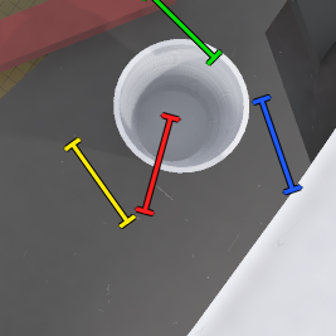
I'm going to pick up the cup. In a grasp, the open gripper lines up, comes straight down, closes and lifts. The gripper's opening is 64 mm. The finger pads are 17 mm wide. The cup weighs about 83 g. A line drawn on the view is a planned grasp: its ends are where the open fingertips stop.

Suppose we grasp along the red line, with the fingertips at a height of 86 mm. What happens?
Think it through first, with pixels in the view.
Open fingertips: (144, 211) and (170, 117)
Way in: clear.
The fingers overlap it by 16 mm from their tips.
Width at the pads: 7 mm
Once gripped, the pads press on it about 10° from head-on.
Weight: about 83 g
Center of mass: (175, 117), 41 mm horizontally from the middle of where it's gripped
The pads can hold that.
Answer: It's held firmly, and lifts cleanly.
